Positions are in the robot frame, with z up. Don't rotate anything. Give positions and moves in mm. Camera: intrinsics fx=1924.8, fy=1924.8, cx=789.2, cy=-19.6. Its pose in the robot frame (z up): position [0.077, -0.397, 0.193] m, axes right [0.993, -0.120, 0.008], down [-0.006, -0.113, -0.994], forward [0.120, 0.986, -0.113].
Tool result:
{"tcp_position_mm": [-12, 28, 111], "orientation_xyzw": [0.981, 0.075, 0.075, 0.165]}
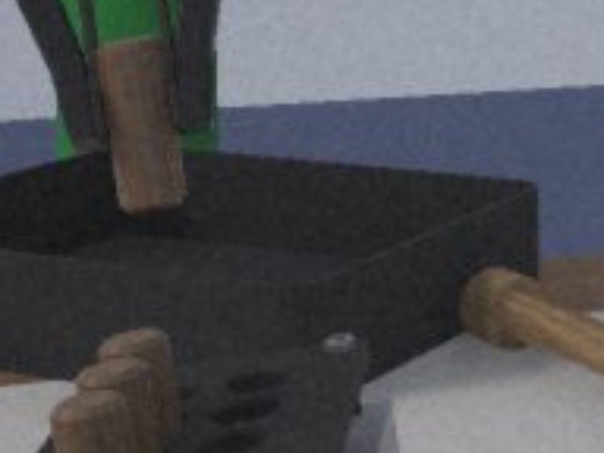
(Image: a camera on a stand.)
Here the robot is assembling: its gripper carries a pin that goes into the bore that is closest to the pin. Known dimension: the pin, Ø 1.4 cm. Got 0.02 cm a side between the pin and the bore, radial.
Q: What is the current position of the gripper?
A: [-12, 28, 111]
